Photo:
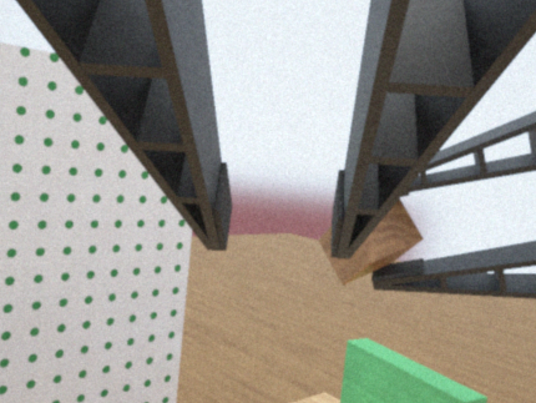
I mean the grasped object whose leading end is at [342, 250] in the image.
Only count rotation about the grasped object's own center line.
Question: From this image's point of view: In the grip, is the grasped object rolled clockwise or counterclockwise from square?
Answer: counterclockwise
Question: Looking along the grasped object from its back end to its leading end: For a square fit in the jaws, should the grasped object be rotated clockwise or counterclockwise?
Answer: counterclockwise
